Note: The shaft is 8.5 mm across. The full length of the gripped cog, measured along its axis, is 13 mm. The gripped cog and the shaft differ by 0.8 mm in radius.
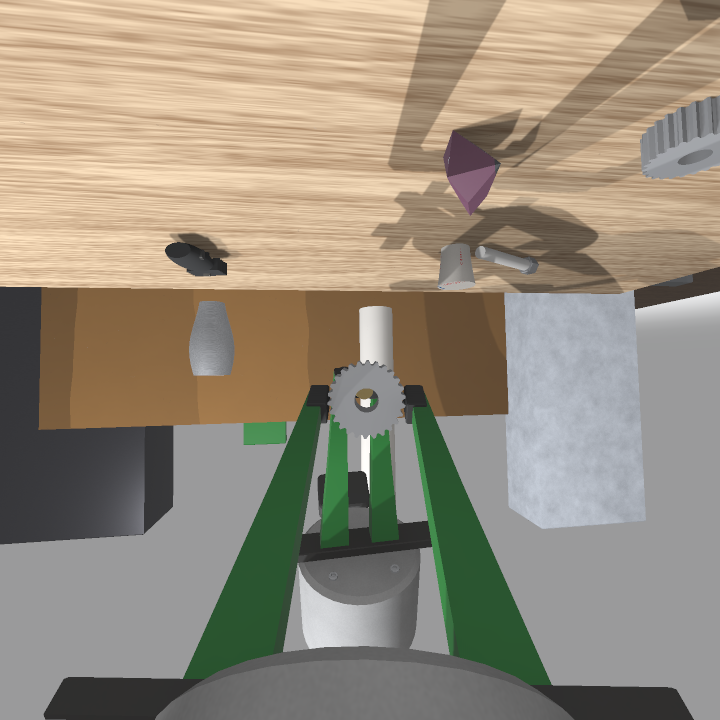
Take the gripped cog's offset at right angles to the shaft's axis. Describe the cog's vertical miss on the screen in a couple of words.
Too far down

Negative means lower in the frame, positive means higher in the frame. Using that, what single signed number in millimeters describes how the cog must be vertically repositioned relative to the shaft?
+1.5 mm

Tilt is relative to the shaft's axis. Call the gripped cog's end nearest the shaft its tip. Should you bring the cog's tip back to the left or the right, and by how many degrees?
The left, 9.7°
